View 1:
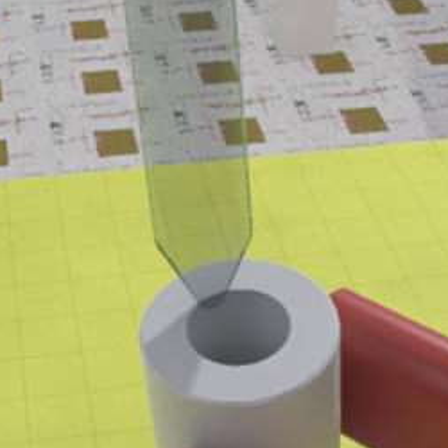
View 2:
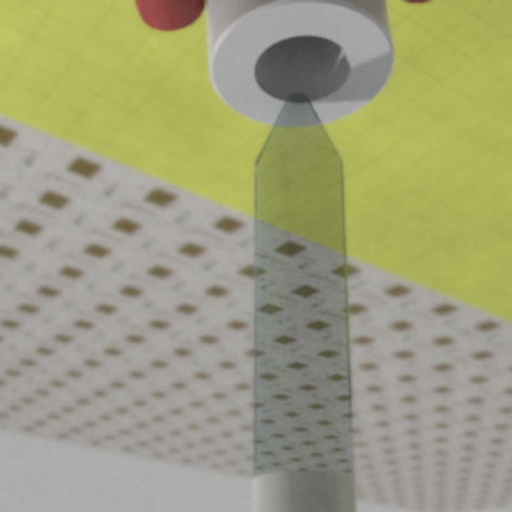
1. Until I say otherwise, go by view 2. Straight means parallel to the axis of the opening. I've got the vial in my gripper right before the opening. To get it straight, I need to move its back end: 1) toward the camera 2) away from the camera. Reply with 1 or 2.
1
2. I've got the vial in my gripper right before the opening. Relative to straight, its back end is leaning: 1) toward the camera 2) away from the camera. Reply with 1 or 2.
2
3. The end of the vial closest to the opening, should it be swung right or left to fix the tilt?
It should be swung left.
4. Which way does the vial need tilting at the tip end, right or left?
Left
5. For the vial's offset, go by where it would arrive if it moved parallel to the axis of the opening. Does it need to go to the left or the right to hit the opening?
right
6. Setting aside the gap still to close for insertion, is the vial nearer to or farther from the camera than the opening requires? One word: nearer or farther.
farther
